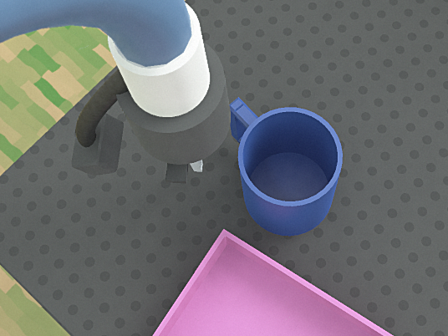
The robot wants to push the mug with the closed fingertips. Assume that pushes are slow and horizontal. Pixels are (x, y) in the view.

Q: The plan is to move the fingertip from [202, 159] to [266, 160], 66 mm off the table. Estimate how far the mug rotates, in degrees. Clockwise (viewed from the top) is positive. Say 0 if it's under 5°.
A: 0
